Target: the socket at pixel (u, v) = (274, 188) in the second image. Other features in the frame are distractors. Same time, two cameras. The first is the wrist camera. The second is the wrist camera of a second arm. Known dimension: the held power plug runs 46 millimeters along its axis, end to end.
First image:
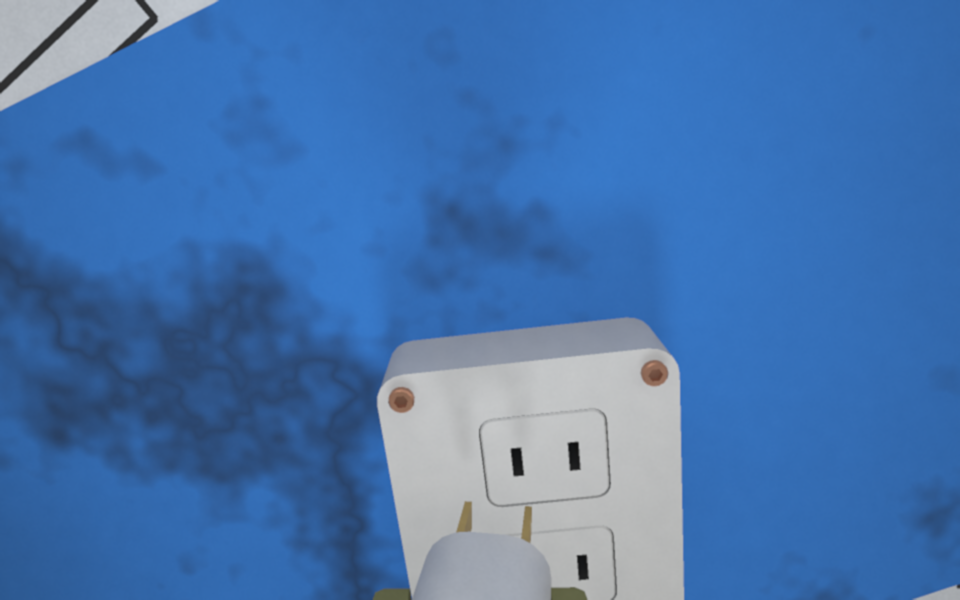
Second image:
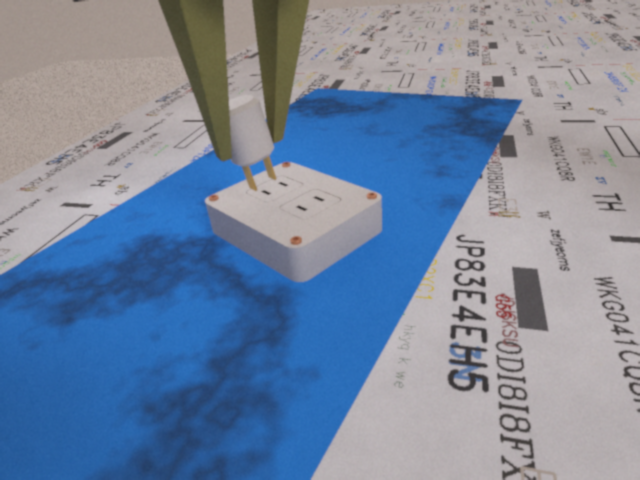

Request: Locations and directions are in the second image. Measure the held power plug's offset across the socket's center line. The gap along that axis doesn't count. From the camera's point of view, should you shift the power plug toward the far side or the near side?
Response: The far side

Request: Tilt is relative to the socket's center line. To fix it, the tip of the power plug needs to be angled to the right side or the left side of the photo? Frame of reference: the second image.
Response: It needs to be angled to the left side.

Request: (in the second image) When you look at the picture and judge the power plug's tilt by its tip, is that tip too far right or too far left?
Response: The tip is too far right.

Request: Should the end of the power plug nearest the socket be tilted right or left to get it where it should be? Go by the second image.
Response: left

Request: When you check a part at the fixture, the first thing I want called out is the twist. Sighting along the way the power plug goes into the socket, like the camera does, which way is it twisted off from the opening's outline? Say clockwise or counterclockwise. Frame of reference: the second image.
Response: clockwise

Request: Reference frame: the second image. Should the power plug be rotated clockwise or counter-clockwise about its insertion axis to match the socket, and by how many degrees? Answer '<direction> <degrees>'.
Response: counter-clockwise 6

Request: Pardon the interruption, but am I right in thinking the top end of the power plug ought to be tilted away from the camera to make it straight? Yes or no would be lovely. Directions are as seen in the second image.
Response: Yes

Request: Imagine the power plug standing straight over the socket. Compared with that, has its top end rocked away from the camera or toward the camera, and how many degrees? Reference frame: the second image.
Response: Toward the camera, 2 degrees.

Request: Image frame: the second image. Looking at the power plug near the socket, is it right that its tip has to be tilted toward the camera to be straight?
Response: Yes

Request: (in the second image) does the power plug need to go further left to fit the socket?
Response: no

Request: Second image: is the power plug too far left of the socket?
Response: yes
